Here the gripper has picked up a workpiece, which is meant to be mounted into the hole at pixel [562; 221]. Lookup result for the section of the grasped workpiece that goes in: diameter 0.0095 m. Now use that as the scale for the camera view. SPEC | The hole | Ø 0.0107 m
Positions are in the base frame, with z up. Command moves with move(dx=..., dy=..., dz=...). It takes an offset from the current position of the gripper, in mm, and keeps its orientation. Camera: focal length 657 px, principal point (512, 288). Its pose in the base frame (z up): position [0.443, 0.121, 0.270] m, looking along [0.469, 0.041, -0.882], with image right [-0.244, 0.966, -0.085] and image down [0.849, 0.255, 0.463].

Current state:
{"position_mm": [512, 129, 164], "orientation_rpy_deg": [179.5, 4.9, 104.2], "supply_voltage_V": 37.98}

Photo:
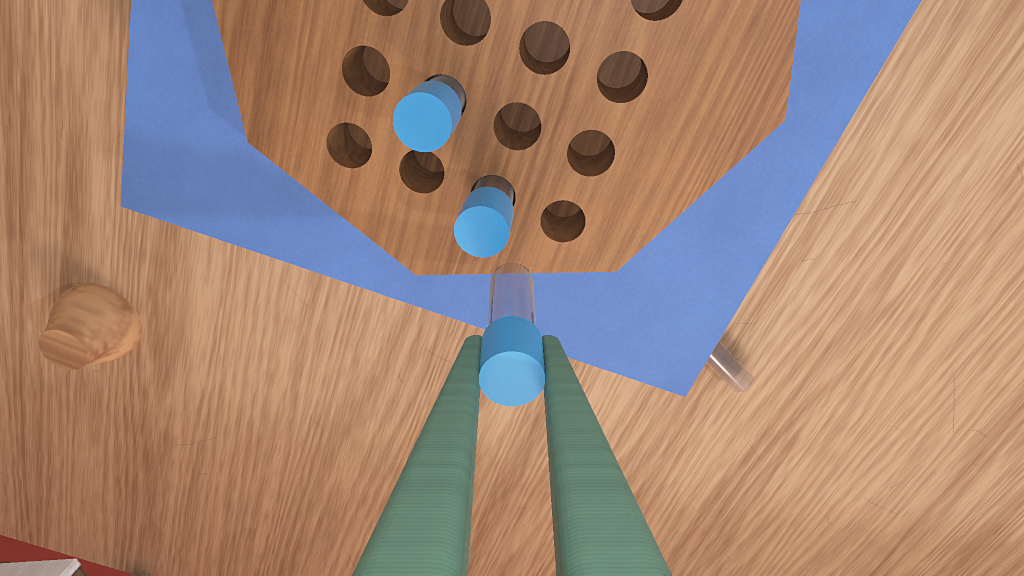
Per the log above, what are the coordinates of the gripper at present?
[512, 129, 164]
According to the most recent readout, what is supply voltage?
37.98 V
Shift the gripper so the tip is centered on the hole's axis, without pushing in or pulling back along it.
move(dx=-11, dy=8, dz=0)
